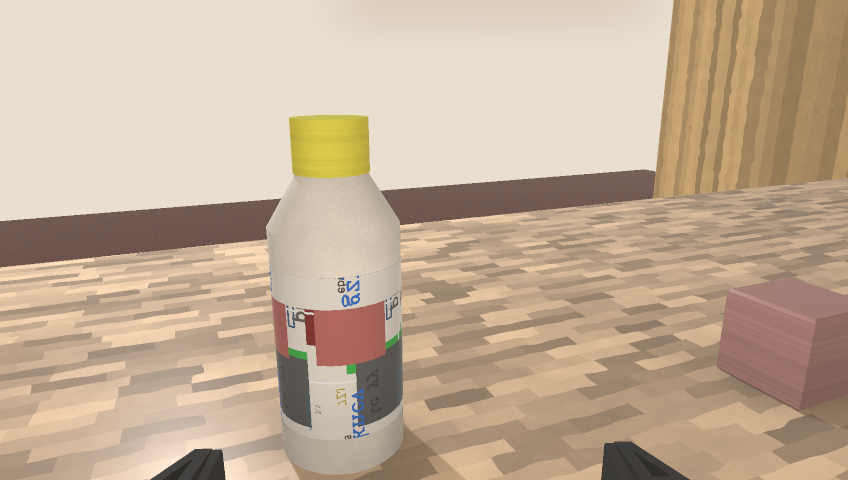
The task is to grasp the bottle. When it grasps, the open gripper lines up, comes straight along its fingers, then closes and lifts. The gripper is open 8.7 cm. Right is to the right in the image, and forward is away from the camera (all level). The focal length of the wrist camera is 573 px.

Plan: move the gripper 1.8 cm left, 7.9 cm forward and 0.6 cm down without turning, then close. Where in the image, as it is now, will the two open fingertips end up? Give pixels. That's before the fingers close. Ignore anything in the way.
[250, 344] and [487, 340]

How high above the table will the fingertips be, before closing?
5.0 cm

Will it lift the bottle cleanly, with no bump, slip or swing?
No.

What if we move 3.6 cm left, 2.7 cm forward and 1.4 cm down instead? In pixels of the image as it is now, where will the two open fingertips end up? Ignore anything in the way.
[136, 453] and [444, 447]

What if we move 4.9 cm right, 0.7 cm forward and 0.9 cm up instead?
[436, 419] and [796, 413]

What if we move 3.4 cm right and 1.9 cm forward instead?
[379, 424] and [707, 419]

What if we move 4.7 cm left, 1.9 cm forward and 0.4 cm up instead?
[69, 414] and [403, 409]

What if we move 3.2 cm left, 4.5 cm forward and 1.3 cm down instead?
[175, 415] and [454, 411]

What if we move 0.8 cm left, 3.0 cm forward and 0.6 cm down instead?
[235, 424] and [542, 419]
